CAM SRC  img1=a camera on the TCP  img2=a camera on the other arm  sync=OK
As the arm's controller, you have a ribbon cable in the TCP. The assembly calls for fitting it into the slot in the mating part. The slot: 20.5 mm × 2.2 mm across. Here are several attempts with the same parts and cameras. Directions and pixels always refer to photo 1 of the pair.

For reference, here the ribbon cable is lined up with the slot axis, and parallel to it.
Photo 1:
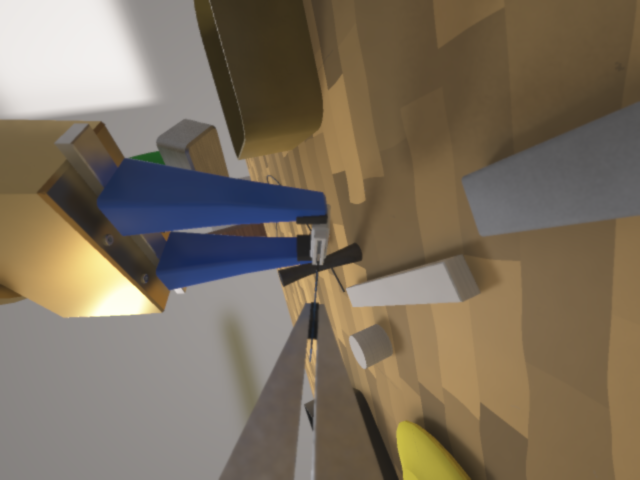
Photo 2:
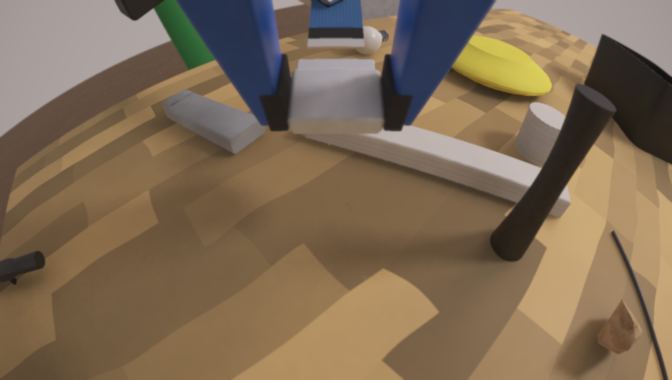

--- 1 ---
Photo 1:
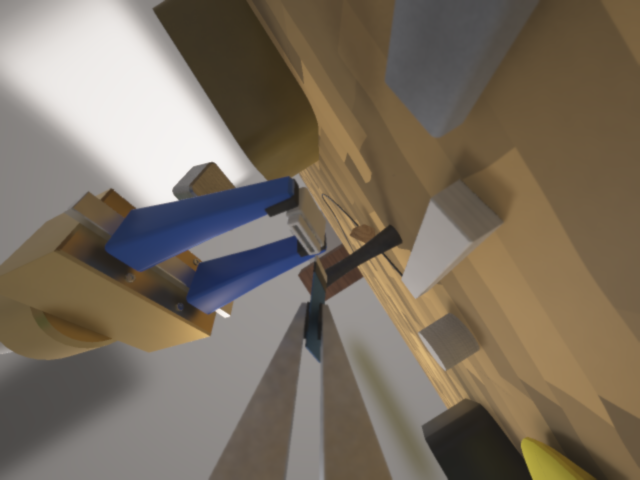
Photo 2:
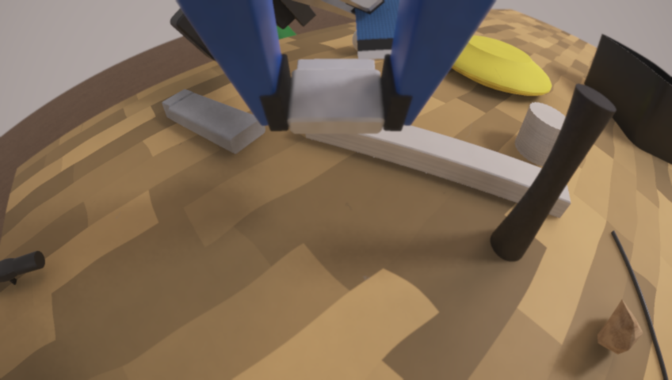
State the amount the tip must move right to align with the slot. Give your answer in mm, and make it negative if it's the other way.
-10.0
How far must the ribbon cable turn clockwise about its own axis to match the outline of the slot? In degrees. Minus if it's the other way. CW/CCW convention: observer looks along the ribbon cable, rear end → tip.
-8.2
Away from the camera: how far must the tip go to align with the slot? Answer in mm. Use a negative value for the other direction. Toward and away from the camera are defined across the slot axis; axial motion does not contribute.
-14.2
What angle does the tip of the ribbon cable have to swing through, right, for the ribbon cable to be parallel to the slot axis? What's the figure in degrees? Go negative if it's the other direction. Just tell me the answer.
0.0
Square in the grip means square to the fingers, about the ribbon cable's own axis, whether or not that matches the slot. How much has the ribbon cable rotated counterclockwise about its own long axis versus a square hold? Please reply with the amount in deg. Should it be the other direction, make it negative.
19.2
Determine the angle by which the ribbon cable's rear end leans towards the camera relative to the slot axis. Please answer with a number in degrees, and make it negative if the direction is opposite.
0.0
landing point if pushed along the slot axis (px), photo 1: (322, 259)

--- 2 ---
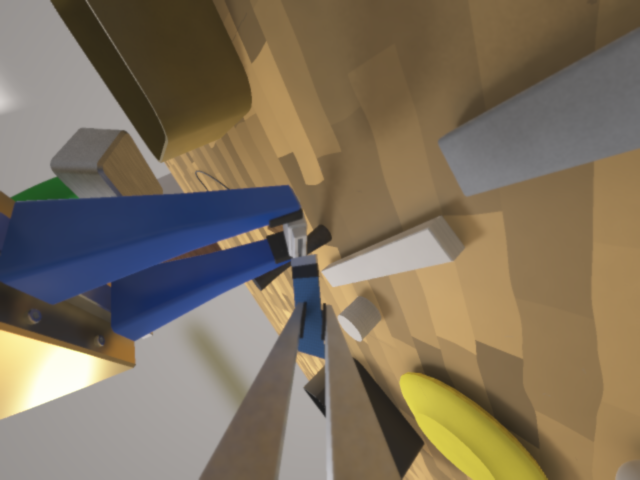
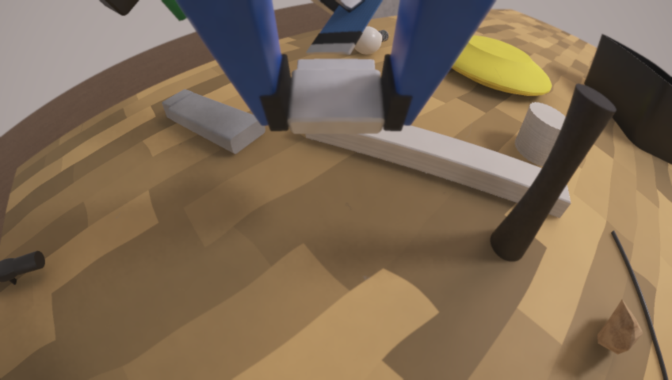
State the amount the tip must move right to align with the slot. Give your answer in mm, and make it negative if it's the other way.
-0.6
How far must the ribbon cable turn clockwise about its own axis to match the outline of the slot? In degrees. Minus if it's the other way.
-30.9
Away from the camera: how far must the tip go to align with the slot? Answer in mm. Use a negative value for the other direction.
3.1
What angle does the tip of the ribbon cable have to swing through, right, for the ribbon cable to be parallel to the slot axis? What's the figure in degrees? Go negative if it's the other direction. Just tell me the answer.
-10.8
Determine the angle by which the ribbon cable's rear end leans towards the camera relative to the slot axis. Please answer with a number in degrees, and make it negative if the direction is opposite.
-25.2
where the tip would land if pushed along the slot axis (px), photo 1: (300, 247)

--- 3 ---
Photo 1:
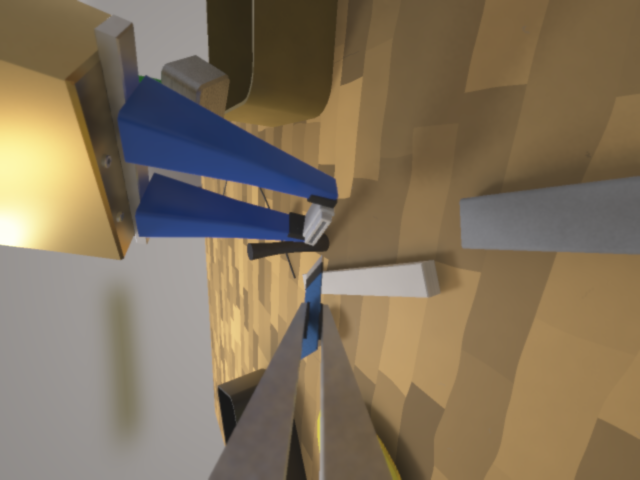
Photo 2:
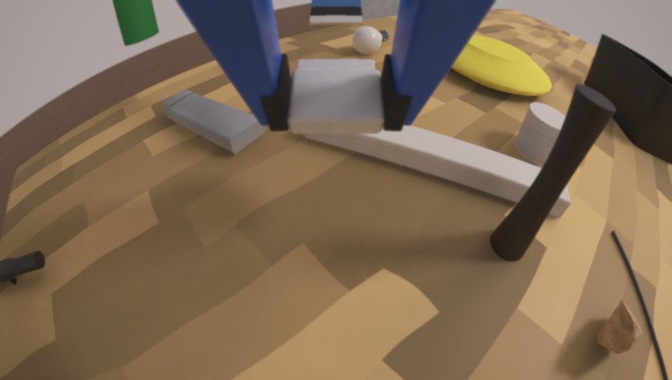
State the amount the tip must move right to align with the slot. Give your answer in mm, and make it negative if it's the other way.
-0.3
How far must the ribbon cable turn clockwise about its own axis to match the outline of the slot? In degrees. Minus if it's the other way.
0.0
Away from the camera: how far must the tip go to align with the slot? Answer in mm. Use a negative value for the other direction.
-0.2
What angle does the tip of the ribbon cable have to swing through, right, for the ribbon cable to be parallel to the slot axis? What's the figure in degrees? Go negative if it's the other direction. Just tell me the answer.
0.0
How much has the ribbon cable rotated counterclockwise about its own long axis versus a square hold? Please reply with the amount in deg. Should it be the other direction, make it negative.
-20.9
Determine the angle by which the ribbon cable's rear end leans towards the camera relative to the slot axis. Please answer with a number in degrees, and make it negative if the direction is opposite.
0.0
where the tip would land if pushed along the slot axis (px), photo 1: (317, 233)
